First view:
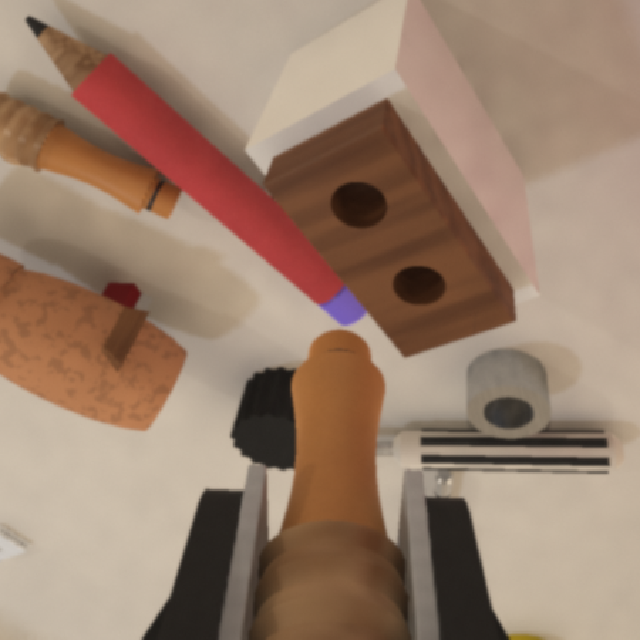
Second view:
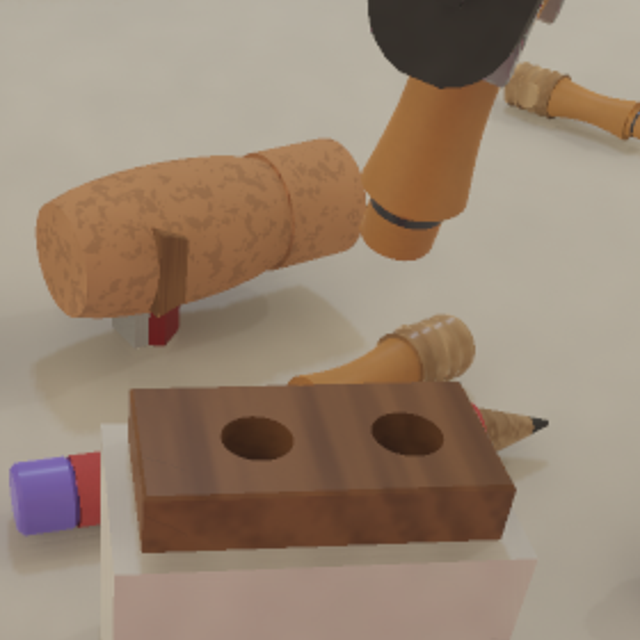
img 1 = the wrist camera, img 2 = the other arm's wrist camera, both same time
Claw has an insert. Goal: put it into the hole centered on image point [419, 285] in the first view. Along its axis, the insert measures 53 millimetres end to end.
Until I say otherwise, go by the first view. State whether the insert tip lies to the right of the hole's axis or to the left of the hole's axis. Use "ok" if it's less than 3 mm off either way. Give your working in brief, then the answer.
Tip at (339, 353), hole at (419, 285)
Gap along the axis ≈ 28.4 mm
Pushed straight in, it lands at (361, 235)
Its miss has a component of 63.3 px to the left
Scale that way ≈ 5.41 px/mm
Offset = 63.3 / 5.41 = 11.7 mm
Final answer: Left
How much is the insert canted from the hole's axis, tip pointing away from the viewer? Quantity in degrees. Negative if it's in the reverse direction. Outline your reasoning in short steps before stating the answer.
If it were straight, the insert would be seen about 49° from end-on
It's seen about 38° from end-on
Its tail end leans 49 - 38 = 11° toward the viewer, so its tip points away from the viewer
Final answer: 11
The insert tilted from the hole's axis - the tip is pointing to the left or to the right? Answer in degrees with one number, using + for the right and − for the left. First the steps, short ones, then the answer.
Tip at (339, 353)
30 mm back along its center line: (333, 526)
If it were straight, that would be at (303, 552)
The difference has a component of 28.7 px to the right
At about 8.96 px/mm, that's 28.7 / 8.96 = 3.2 mm
Its tail end leans asin(3.2 / 30) = 6° that way, so its tip points to the left
Final answer: -6
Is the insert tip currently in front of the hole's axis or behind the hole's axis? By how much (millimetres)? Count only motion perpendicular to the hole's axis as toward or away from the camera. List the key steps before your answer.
The first view: tip at (339, 353), hole at (419, 285)
The second view: tip at (395, 238), hole at (257, 438)
Let g be the gap along the axis, d the offset away from the first view's camera, and s the offset to the right in the first view
s ≈ -11.7 mm
In the first view it looks 10.9 mm out along the axis: 0.67 g + 0.74 d + 0.05 s = 10.9
In the second view it looks 14.2 mm across the axis (right is positive): -0.92 d - 0.39 s = 14.2
Solving: g = 28.7 mm, d = -10.5 mm
Final answer: In front, 10.5 mm
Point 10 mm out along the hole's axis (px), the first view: (416, 324)
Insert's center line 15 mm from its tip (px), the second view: (434, 133)
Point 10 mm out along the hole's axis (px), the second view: (264, 377)
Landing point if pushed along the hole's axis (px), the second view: (360, 421)
